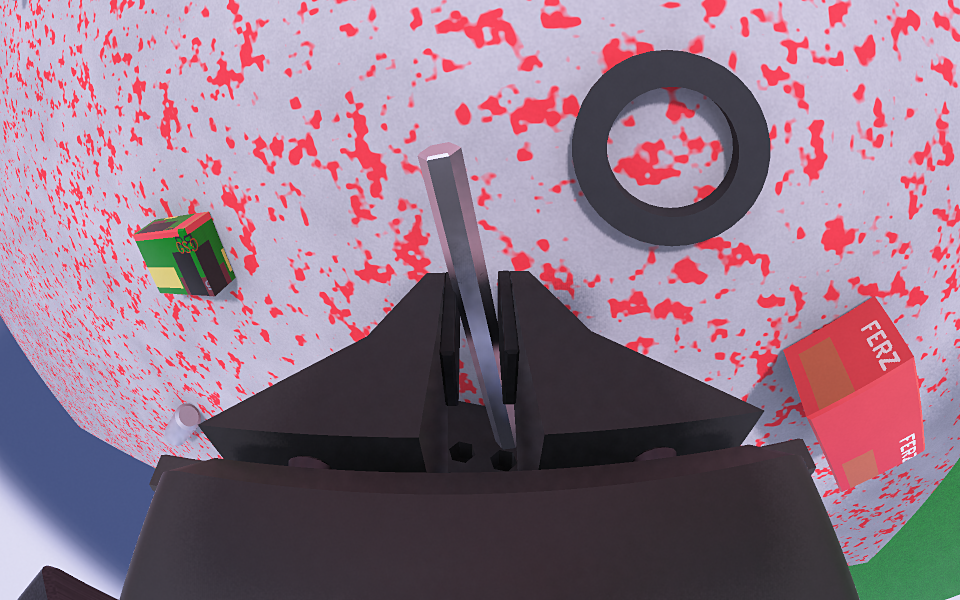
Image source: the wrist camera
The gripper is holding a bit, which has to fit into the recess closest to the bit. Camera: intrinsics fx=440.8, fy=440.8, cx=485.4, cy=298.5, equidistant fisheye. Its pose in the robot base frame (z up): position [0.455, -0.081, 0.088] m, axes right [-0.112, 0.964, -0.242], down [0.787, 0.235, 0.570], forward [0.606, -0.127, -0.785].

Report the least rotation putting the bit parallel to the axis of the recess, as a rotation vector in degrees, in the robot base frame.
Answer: [1, -5, -9]
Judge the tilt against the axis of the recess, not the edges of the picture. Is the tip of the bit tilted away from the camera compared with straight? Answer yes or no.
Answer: yes
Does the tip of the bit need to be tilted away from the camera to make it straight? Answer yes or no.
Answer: no
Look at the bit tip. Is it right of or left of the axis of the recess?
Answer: right
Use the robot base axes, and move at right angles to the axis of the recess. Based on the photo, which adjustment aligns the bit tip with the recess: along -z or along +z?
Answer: +z
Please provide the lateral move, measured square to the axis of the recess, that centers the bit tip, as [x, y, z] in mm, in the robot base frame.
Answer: [0.1, -0.6, 2.5]
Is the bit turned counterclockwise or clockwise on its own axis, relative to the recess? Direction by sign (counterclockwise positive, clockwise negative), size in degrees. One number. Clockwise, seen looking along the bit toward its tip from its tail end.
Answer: 16
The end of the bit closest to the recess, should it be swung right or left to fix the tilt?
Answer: It should be swung left.
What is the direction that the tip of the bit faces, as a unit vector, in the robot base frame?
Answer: [0.96, 0.26, -0.10]
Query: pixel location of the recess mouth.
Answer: (503, 460)
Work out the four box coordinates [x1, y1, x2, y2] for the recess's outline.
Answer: [490, 450, 516, 471]
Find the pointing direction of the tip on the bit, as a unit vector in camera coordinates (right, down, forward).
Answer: [0.17, 0.76, 0.62]
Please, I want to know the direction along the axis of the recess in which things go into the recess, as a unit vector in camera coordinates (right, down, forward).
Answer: [0.00, 0.81, 0.59]
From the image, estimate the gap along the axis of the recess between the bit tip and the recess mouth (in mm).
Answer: 6.9
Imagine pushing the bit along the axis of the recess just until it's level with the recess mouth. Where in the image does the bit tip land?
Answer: (507, 453)
